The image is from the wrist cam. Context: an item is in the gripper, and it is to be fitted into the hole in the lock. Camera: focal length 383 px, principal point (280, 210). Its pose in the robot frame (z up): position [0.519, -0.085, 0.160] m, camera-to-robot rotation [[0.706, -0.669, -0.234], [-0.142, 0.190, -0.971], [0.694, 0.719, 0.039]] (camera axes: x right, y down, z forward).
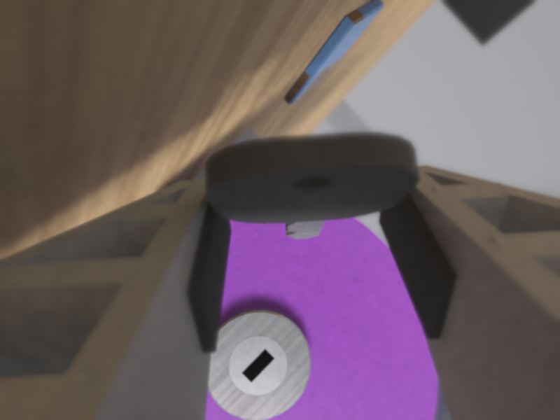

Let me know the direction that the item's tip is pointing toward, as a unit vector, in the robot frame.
[-0.37, -0.90, 0.23]
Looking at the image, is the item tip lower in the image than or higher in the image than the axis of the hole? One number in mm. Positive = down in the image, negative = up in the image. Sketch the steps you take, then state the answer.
Tip at (301, 233), hole at (258, 365)
Gap along the axis ≈ 7.5 mm
Pushed straight in, it lands at (295, 232)
Its miss has a component of 131.9 px up in the image
Scale that way ≈ 4.63 px/mm
Offset = 131.9 / 4.63 = 28.5 mm
Answer: -28.5
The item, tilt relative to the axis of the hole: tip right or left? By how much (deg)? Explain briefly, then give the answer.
Tip at (301, 233)
30 mm back along its center line: (308, 190)
If it were straight, that would be at (340, 235)
The difference has a component of 30.9 px left
At about 7.86 px/mm, that's 30.9 / 7.86 = 3.9 mm
Its rear end leans asin(3.9 / 30) = 7° that way, so its tip points right
Answer: right, 7°
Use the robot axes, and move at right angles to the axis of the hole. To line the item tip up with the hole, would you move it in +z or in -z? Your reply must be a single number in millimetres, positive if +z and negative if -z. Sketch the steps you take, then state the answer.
Move right ≈ -8.2 mm, along [0.67, -0.25, 0.70]
Move down in the image ≈ 28.5 mm, along [-0.66, 0.24, 0.72]
z: -8.2 × 0.7 + 28.5 × 0.72 = 14.8 mm
Answer: +14.8
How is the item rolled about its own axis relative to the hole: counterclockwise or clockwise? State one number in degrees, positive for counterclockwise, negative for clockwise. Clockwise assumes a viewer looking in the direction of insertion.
-41
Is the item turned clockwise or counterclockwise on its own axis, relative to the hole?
clockwise
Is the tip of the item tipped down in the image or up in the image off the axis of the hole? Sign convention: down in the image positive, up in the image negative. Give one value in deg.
+11
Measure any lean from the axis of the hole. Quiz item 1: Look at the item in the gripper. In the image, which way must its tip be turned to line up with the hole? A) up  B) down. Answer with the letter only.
A
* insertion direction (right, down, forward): [-0.11, 0.05, 0.99]
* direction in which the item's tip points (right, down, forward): [0.02, 0.24, 0.97]
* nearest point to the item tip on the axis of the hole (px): (260, 378)
